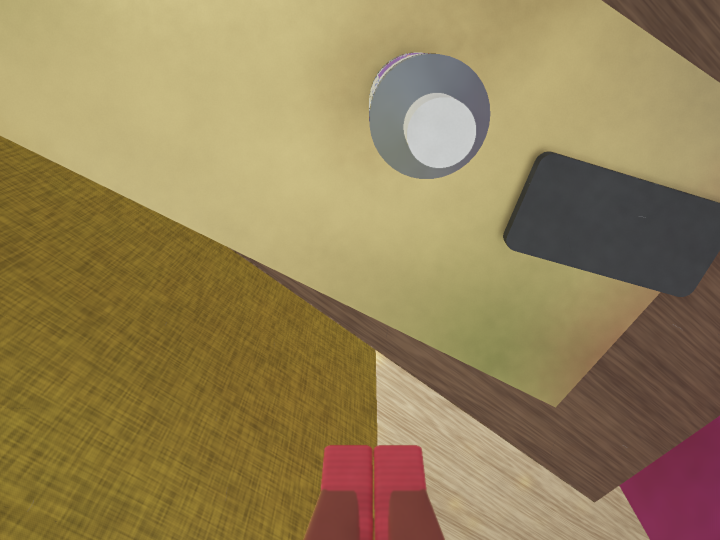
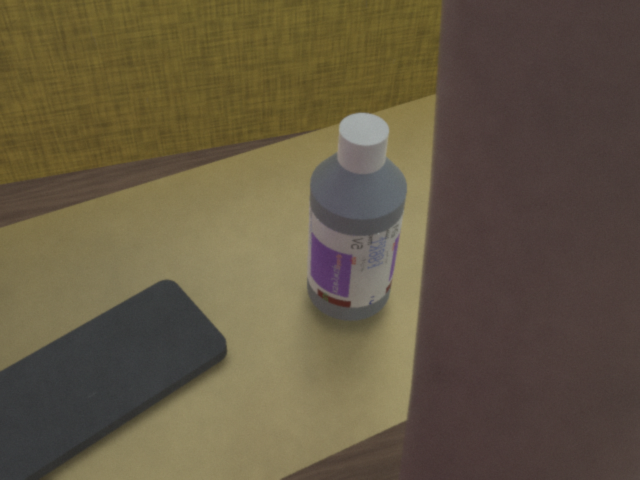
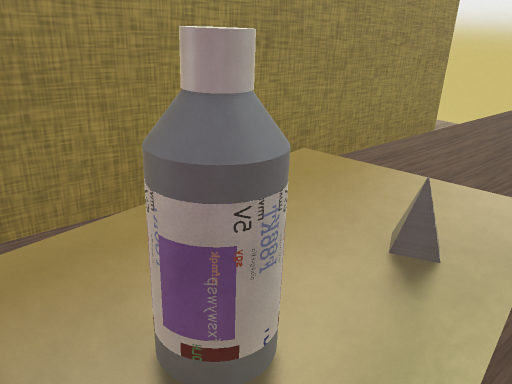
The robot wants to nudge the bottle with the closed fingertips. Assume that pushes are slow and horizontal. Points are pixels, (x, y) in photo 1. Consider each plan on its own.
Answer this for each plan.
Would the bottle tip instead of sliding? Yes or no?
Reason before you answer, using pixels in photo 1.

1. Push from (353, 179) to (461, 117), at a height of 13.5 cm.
Center of mass: (421, 110)
The push is 13.5 cm up, and the edge of the base is 2.9 cm past the center of mass.
Tipping takes table friction over about 0.2, and most tables have more.
Answer: Yes

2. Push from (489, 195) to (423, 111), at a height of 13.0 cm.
Center of mass: (421, 110)
The push is 13.0 cm up, and the edge of the base is 2.9 cm past the center of mass.
Tipping takes table friction over about 0.2, and most tables have more.
Answer: Yes
